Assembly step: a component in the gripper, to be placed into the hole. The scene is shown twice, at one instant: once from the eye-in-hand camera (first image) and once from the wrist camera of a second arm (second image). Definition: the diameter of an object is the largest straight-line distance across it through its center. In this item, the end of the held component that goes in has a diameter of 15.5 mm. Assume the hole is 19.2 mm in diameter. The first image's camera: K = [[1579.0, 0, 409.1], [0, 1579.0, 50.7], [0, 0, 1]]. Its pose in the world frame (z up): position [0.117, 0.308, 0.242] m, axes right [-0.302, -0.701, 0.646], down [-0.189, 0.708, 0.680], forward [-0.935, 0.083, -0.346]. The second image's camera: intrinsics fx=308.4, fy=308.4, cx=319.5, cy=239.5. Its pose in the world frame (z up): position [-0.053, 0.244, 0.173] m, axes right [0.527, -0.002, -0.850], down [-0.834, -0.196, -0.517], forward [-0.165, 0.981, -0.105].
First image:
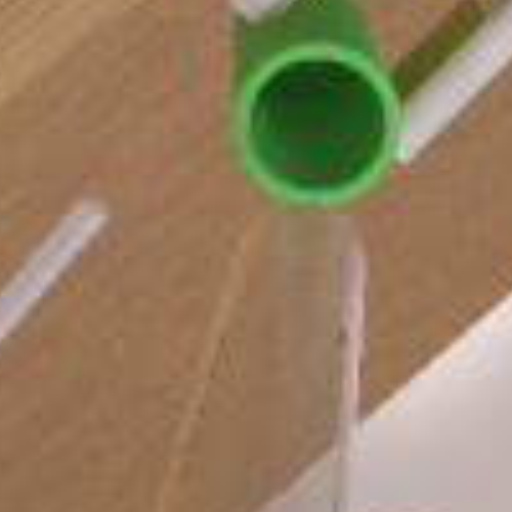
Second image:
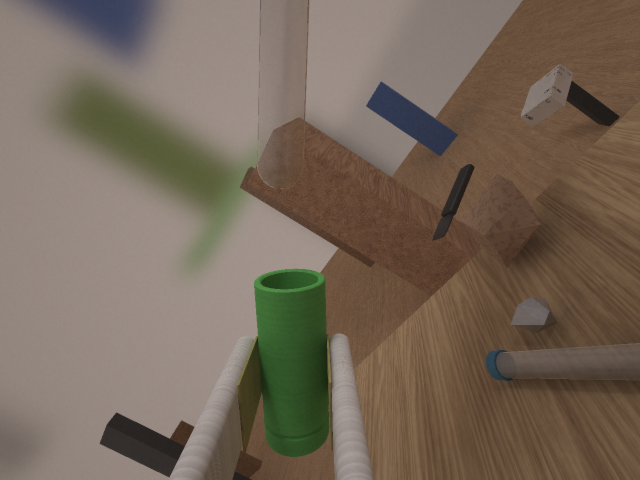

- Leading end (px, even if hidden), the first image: [303, 245]
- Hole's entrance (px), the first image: [317, 126]
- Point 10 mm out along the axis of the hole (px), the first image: [320, 145]
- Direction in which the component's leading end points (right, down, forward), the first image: [0.00, -0.22, 0.98]
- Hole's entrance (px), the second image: [289, 278]
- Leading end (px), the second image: [279, 188]
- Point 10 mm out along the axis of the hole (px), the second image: [288, 249]
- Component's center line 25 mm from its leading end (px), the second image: [281, 111]
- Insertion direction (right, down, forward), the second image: [0.03, 0.98, 0.20]
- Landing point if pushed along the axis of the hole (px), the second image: [284, 272]
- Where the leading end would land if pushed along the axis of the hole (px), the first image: [295, 174]

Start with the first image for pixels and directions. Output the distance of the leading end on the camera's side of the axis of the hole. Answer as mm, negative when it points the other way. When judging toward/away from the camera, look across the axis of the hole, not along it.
-6.5

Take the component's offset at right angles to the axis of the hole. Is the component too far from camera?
Yes
